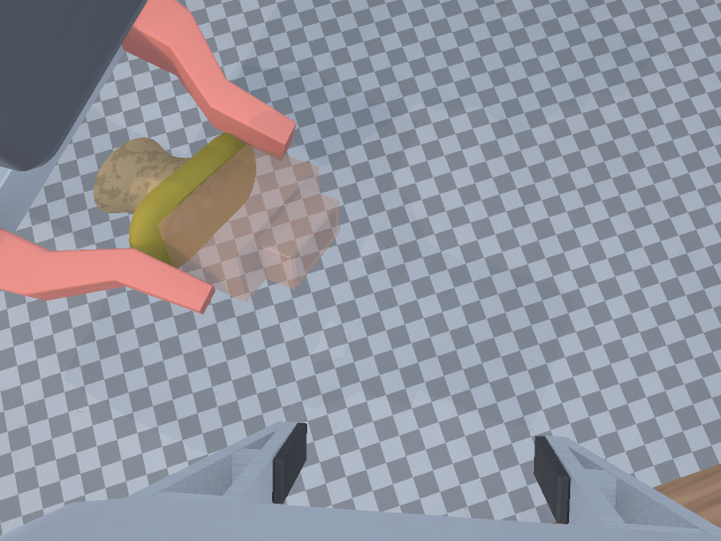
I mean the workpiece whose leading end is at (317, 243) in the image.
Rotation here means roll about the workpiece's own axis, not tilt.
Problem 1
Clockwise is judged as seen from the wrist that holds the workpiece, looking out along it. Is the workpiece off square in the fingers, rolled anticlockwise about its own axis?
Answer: Yes
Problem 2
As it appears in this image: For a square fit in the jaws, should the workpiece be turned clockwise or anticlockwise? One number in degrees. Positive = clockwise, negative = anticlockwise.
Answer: -27
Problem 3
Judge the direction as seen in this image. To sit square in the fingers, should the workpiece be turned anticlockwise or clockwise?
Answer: Anticlockwise
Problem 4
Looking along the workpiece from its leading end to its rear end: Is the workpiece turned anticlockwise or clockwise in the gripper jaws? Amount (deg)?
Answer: Clockwise, 27 degrees
